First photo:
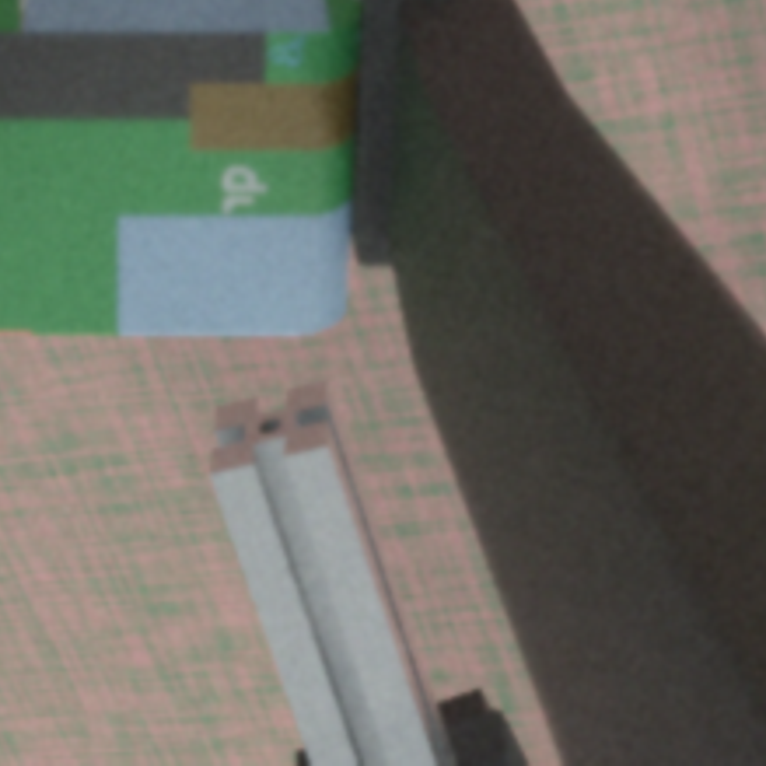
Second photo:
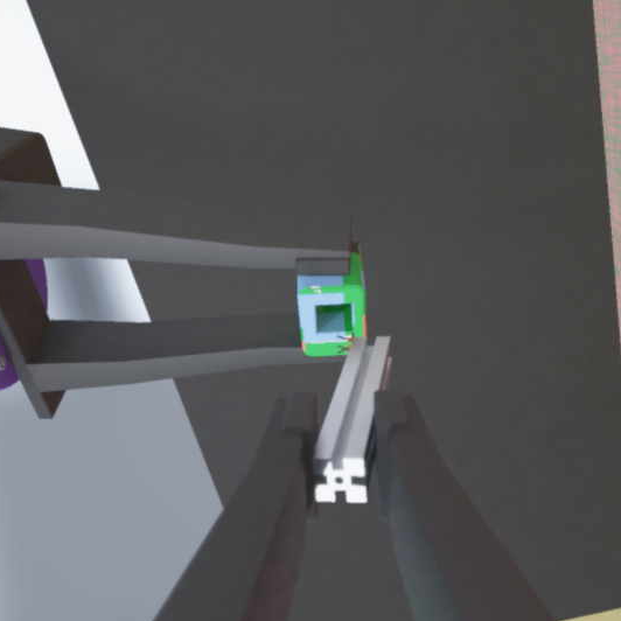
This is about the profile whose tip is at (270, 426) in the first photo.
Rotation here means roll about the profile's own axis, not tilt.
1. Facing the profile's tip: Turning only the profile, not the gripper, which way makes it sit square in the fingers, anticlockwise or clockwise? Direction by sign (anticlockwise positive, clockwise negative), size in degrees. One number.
+3
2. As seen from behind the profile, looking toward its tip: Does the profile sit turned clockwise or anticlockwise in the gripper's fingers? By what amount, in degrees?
3° anticlockwise
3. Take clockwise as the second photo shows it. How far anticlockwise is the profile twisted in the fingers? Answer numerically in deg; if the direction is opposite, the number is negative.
+3
